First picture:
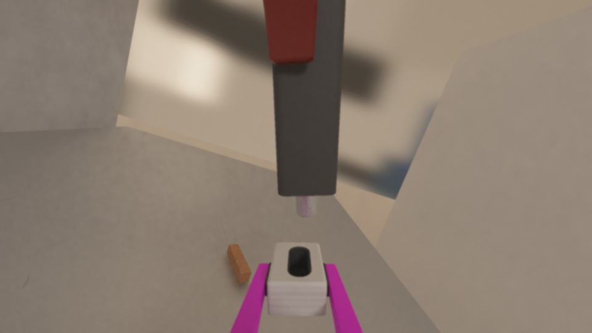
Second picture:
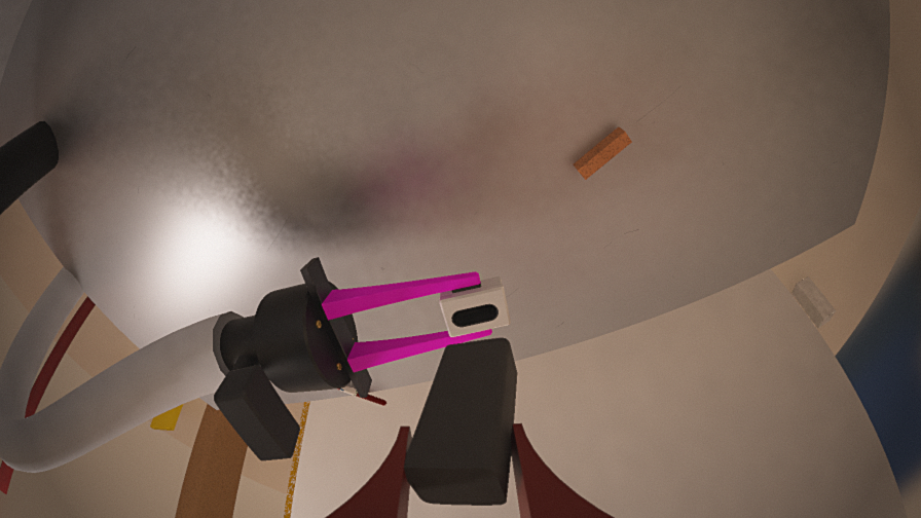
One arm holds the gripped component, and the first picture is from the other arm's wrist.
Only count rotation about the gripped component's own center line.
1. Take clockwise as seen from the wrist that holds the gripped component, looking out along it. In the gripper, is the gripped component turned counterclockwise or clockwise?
Counterclockwise

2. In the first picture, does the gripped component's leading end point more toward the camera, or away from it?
Away

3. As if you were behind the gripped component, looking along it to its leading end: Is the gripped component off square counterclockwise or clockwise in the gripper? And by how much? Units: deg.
15 degrees counterclockwise

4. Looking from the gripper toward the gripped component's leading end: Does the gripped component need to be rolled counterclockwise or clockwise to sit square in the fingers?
Clockwise
